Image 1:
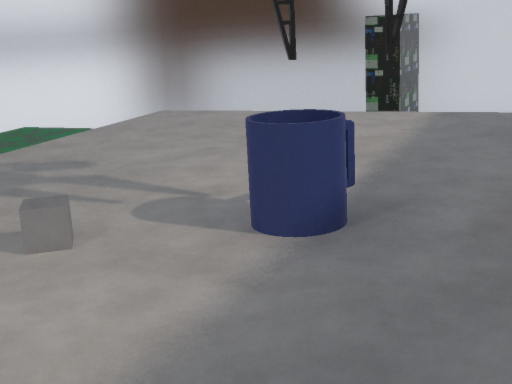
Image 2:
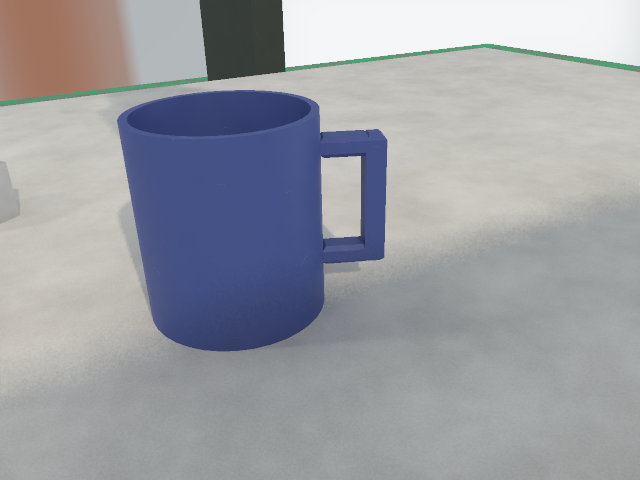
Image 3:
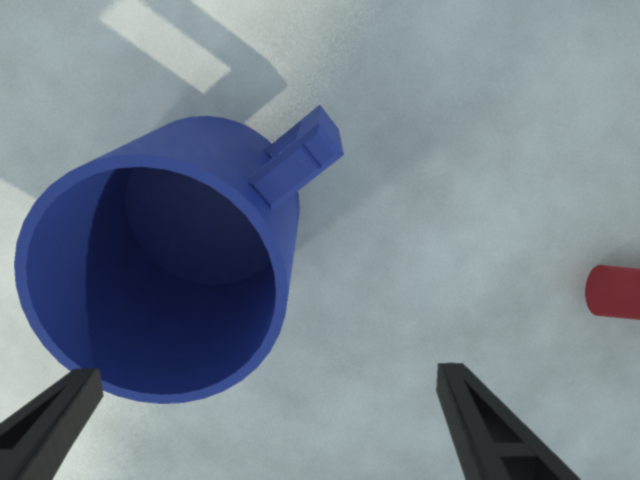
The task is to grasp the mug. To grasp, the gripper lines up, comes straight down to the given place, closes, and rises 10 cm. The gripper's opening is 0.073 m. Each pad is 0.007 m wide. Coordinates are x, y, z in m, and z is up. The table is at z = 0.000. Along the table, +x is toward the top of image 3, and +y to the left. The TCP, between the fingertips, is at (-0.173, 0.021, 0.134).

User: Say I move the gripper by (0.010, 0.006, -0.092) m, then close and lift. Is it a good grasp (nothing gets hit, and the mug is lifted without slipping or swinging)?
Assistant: Yes

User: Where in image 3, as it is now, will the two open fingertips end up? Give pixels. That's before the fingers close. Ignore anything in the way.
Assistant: (178, 214) and (374, 211)
